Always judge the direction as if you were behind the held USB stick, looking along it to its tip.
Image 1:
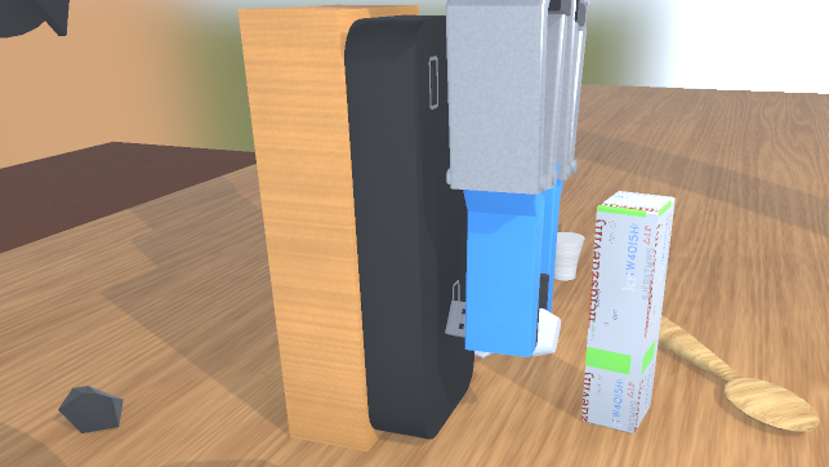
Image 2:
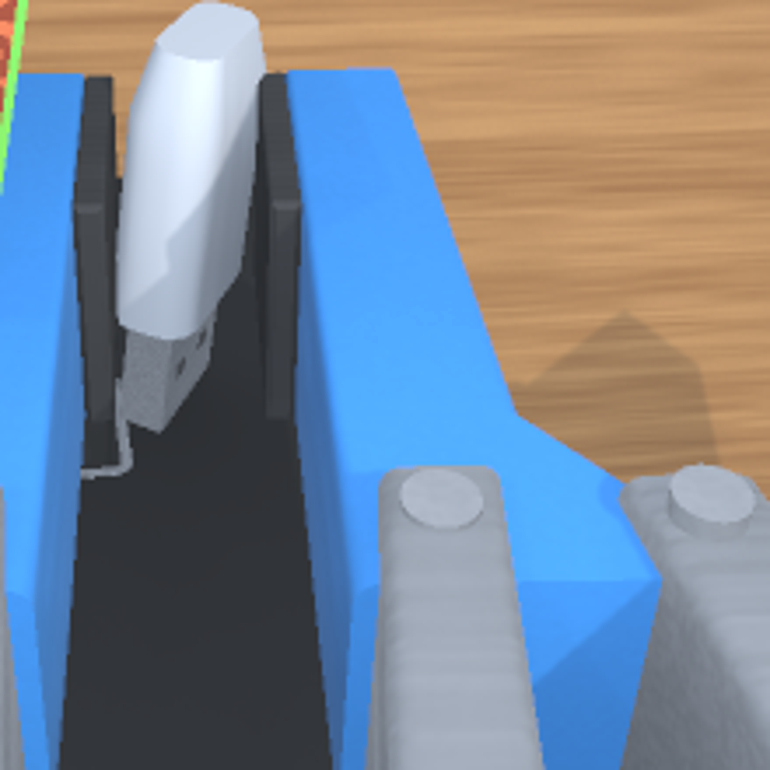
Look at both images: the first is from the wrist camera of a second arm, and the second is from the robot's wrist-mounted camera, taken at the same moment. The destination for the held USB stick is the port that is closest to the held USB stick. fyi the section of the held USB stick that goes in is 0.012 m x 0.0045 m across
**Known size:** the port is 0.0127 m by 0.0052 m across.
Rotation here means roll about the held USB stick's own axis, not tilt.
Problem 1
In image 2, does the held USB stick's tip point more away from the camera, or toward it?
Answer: away
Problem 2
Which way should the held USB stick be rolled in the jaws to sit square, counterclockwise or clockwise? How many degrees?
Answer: 24 degrees counterclockwise
